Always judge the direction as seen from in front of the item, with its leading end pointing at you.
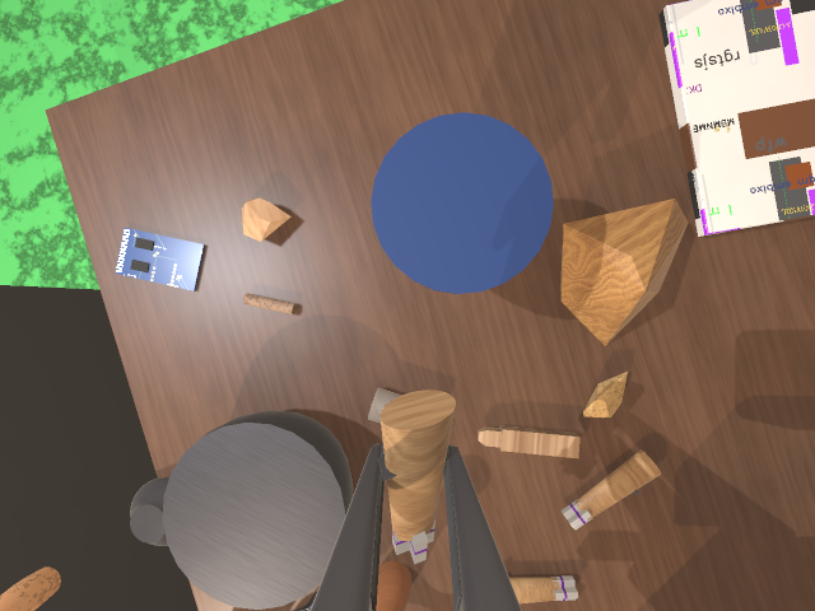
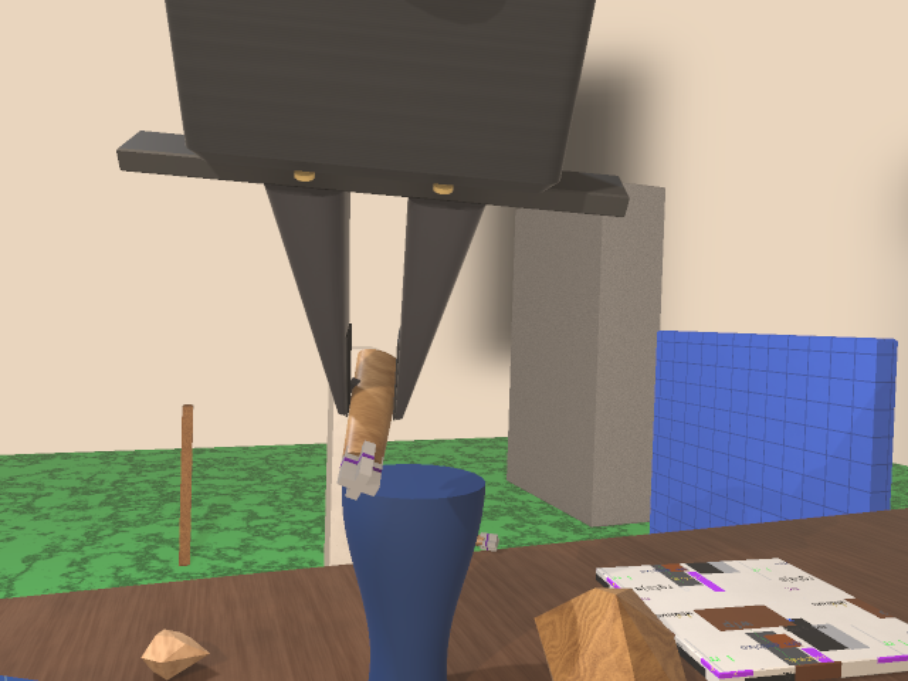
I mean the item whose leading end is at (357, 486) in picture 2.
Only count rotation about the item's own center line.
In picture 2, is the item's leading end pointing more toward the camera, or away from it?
Toward
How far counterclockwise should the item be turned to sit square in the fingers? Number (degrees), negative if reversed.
20
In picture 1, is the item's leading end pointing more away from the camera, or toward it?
Away
